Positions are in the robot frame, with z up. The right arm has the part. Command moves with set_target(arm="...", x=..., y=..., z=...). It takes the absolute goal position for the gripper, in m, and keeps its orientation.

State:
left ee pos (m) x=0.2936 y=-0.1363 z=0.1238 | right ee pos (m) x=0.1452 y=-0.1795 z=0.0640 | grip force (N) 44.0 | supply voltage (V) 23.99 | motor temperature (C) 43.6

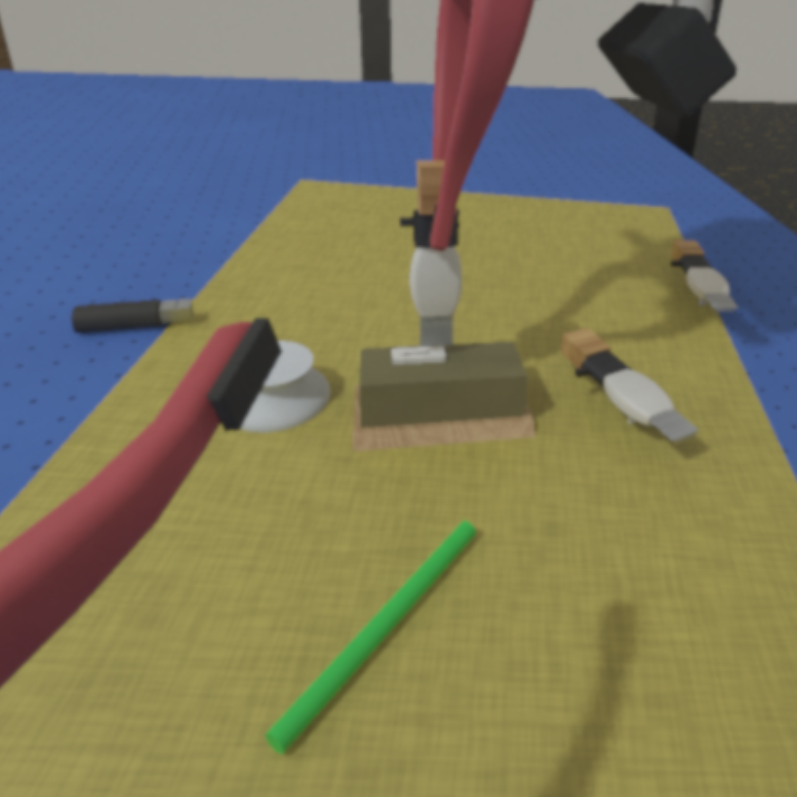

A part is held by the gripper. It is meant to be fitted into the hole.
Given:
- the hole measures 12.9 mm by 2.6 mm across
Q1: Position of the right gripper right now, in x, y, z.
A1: x=0.1452 y=-0.1795 z=0.0640

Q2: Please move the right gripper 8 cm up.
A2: set_target(arm="right", x=0.1452, y=-0.1795, z=0.1440)
